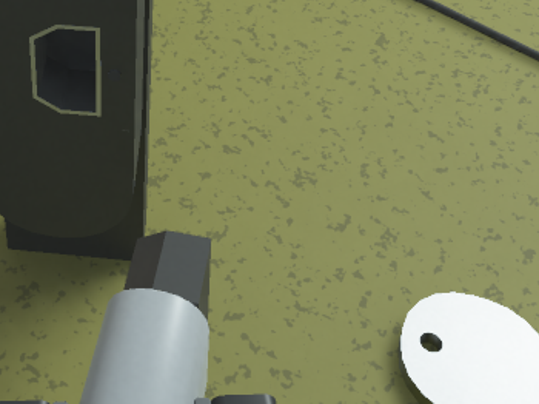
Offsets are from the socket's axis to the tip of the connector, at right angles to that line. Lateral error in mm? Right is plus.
18.2 mm
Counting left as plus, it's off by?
-18.2 mm
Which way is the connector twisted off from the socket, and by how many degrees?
Counterclockwise, 2°
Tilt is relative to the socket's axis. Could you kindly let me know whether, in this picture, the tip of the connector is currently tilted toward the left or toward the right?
The tip is tilted toward the right.
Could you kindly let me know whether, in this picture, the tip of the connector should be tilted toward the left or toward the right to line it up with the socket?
The tip should be tilted toward the left.
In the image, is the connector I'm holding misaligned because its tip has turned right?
Yes
